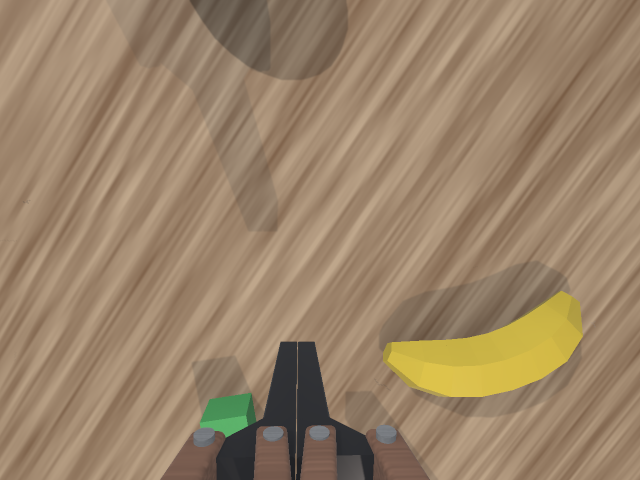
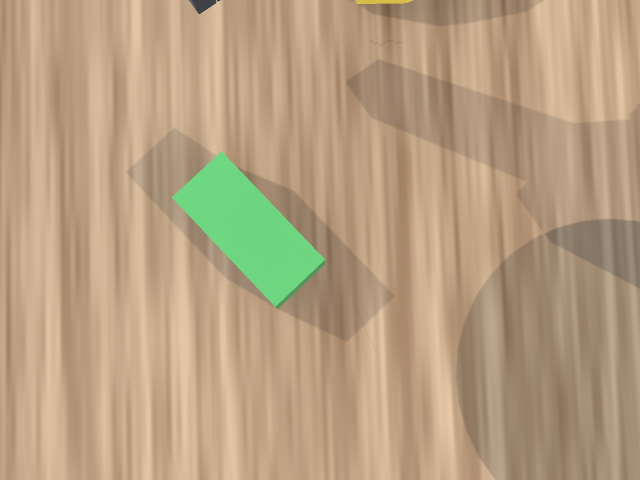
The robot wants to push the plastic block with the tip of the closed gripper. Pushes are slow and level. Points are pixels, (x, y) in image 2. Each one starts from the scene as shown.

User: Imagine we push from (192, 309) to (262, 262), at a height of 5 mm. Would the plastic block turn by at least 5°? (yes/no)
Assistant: yes

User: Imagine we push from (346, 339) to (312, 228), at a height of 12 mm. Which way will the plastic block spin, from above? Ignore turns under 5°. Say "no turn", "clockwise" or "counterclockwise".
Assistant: counterclockwise

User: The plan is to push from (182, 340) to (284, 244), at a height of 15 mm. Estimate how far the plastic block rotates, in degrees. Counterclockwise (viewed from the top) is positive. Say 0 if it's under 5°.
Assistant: 44

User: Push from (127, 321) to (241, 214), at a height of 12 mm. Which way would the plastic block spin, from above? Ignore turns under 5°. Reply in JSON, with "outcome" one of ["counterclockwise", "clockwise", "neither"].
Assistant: {"outcome": "clockwise"}

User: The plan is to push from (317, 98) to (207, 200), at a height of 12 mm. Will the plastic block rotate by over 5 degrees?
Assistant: Yes.
